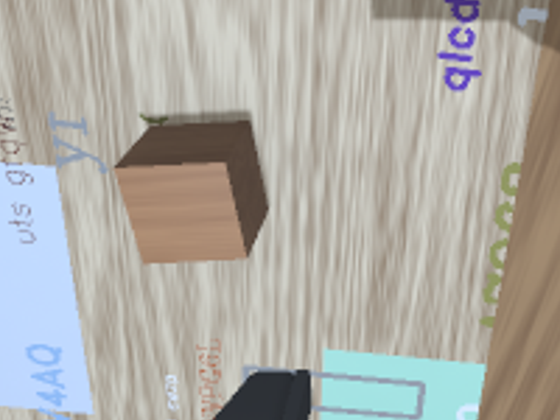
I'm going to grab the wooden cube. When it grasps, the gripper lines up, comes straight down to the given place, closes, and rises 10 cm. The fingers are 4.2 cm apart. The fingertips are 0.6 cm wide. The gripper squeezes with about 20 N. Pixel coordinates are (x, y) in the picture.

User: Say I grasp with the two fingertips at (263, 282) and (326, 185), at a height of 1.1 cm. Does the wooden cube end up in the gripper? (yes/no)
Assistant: no
